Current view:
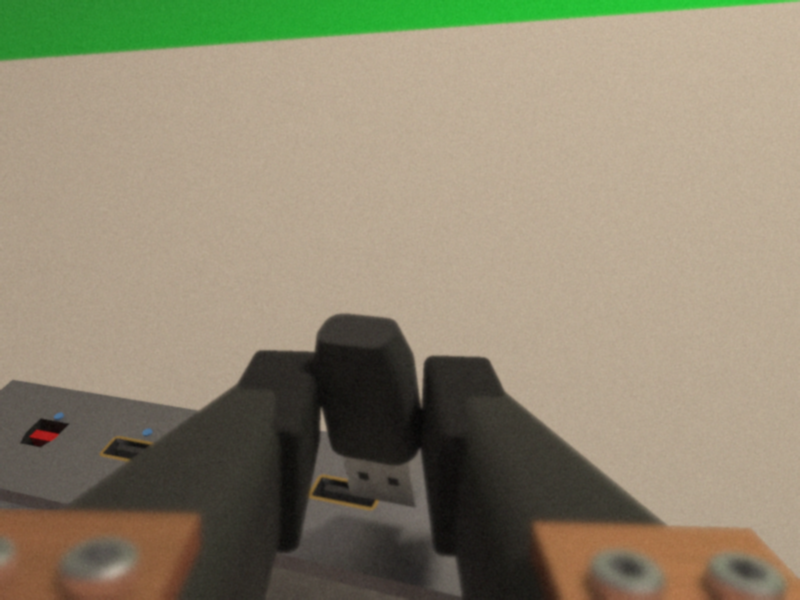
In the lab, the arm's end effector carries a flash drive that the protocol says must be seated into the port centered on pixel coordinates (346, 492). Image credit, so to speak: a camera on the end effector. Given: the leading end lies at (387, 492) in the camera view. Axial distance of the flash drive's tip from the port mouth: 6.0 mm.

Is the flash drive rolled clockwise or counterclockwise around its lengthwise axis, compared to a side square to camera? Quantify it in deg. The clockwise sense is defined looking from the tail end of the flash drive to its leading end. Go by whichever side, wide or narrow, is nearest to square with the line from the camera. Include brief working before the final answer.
Across its leading end, its midline runs from (355, 485) to (420, 498)
Square to the camera, that would run from (352, 499) to (421, 485)
So it's rolled about 29° clockwise
Answer: 29° clockwise
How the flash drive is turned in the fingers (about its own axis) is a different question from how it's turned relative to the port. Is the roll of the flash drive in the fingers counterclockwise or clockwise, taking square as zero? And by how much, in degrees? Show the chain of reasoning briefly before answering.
Across its leading end, its midline runs from (355, 485) to (420, 498)
Square in the fingers, that would run from (352, 495) to (422, 489)
So it's rolled about 20° clockwise
Answer: 20° clockwise
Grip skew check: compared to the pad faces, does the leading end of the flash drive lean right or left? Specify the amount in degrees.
10° right
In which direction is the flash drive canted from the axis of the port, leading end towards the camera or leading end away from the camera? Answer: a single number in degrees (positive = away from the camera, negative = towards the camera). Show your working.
Leading end at (387, 492)
30 mm back along its center line: (361, 353)
If it were straight, that would be at (361, 353)
The difference has a component of 0.0 px away from the camera
At about 4.03 px/mm, that's 0.0 / 4.03 = 0.0 mm
Its tail end leans asin(0.0 / 30) = 0° that way
Answer: 0
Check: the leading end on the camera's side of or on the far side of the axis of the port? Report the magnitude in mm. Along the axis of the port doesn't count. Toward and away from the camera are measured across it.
7.9 mm to the camera's side
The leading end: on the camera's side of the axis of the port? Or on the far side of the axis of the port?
camera's side
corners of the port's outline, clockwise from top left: (321, 476), (381, 488), (372, 508), (310, 495)
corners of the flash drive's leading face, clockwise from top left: (360, 476), (424, 488), (416, 509), (350, 495)
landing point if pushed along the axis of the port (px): (391, 515)
